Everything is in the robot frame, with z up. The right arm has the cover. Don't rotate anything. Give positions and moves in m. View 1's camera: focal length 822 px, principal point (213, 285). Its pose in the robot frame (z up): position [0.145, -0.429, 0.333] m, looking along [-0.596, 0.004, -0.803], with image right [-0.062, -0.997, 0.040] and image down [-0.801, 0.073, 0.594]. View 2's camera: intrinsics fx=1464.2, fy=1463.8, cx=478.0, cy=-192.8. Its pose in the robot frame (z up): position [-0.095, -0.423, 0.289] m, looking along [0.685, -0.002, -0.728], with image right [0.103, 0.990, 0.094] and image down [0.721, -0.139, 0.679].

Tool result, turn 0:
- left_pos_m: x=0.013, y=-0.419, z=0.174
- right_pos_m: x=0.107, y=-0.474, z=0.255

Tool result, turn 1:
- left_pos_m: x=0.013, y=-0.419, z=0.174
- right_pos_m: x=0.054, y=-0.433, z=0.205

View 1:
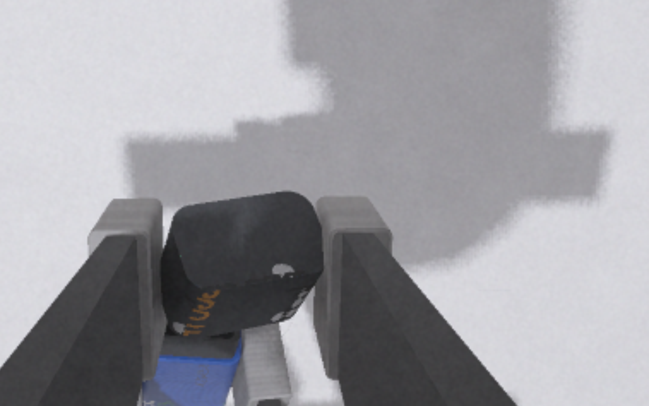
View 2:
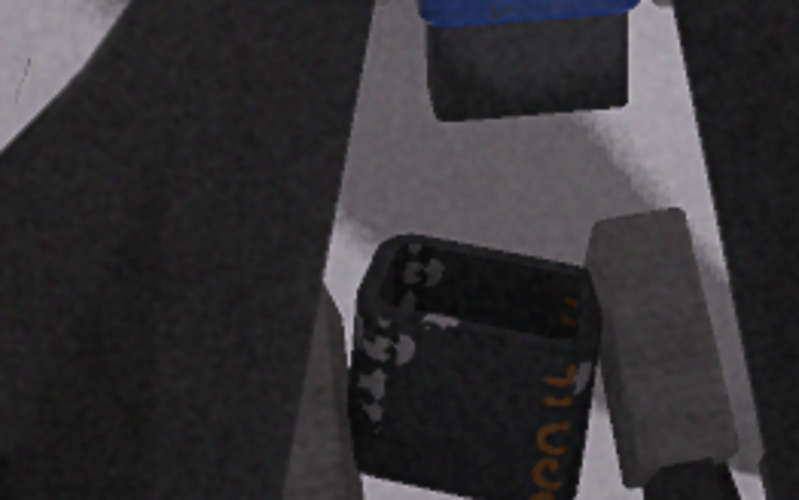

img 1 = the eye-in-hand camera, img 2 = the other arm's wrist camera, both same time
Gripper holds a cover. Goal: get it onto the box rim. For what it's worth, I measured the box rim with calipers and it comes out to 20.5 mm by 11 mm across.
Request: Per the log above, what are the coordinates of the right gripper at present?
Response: x=0.054, y=-0.433, z=0.205
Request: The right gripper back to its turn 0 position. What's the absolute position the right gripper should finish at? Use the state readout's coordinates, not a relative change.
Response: x=0.107, y=-0.474, z=0.255
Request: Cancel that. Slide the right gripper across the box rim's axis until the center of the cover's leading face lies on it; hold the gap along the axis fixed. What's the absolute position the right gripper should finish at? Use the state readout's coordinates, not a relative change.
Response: x=0.056, y=-0.428, z=0.202
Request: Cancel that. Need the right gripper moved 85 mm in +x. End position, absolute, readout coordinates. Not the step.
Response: x=0.139, y=-0.433, z=0.205
